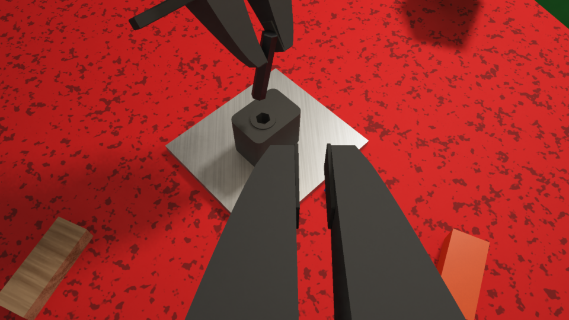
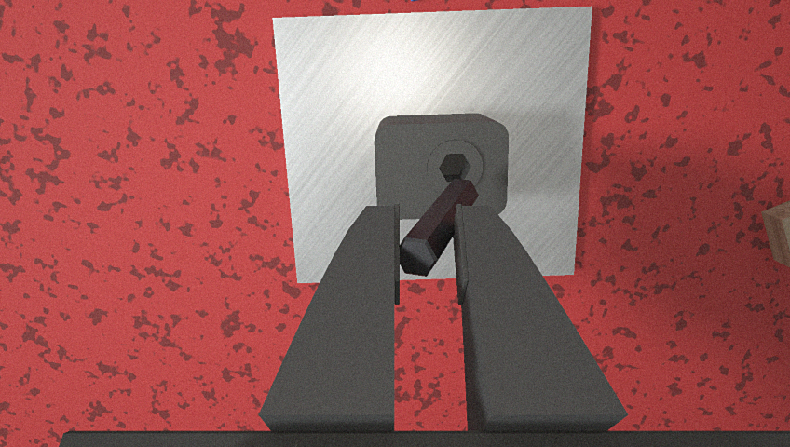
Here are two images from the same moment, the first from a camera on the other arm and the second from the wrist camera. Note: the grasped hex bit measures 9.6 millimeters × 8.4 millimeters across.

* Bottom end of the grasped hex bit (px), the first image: (258, 97)
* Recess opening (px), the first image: (263, 118)
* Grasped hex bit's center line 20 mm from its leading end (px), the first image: (263, 69)
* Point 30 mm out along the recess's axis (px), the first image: (261, 88)
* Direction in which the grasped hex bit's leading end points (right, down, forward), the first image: [-0.19, 0.74, 0.64]
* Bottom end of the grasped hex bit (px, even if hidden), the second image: (462, 193)
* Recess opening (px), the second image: (455, 167)
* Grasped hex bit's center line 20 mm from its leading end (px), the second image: (444, 217)
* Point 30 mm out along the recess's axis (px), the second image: (468, 188)
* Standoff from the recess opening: 18.8 mm
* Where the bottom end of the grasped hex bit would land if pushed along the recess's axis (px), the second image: (454, 179)
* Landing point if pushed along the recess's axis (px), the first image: (259, 114)

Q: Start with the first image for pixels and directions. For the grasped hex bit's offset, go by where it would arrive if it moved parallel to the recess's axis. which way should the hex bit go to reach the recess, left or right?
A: right

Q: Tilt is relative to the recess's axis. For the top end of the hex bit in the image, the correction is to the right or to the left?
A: left

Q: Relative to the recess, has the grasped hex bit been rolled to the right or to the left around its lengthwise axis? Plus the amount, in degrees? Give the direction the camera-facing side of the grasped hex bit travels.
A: 2 degrees left

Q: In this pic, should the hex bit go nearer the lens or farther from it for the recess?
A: Nearer

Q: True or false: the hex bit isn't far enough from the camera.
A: False

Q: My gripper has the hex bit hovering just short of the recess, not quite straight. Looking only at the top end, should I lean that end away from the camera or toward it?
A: Toward the camera.

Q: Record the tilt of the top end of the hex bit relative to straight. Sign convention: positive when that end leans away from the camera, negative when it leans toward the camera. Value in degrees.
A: 17°
